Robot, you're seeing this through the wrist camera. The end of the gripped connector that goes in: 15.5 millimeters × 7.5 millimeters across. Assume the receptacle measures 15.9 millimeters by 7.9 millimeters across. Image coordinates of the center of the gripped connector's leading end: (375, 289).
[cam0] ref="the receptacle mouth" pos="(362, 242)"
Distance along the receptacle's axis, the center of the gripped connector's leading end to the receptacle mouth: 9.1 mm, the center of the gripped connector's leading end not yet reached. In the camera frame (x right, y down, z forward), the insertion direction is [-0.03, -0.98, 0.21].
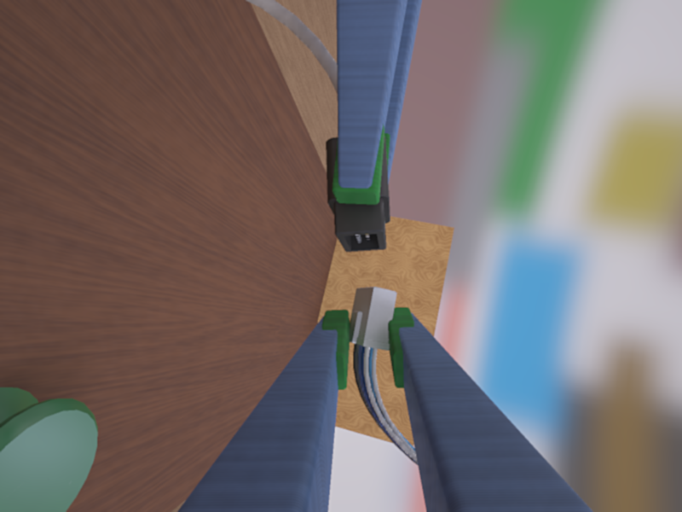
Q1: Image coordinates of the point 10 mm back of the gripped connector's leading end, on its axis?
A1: (369, 321)
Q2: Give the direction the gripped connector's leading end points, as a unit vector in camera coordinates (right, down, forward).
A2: [0.20, -0.96, 0.17]
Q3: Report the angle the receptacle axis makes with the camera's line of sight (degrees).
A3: 76
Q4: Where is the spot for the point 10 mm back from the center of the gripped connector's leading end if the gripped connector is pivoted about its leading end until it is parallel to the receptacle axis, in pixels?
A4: (377, 321)
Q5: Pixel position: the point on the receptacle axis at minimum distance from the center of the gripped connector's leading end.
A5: (364, 278)
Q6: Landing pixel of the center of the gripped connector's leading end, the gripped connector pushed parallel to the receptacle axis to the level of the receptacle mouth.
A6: (374, 261)
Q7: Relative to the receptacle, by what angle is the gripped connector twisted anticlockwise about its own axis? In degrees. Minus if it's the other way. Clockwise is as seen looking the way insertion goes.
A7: -26
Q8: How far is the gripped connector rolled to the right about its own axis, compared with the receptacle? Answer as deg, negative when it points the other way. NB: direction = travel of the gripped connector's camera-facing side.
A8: 26
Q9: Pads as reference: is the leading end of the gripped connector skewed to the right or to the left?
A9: Right
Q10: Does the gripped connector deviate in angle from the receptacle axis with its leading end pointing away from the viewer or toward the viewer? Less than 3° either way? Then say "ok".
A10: ok
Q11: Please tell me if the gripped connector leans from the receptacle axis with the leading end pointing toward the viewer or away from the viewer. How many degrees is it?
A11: 1° toward
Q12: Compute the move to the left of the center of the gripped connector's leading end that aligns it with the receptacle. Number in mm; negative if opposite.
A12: 3
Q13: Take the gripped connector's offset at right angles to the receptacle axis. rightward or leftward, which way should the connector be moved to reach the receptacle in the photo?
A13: leftward
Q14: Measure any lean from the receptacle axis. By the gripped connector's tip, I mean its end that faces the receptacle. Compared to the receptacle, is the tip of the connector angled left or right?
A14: Right.
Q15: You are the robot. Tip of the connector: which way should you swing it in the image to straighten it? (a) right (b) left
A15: b
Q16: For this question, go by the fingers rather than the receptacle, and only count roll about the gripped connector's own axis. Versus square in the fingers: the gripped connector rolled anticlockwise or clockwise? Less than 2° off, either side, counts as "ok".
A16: Clockwise
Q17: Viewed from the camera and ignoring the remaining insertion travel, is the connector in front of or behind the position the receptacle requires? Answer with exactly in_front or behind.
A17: behind
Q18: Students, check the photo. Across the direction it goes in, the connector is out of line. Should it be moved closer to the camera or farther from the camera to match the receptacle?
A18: Closer
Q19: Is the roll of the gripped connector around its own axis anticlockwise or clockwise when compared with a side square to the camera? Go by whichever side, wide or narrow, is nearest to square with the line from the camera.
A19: Clockwise
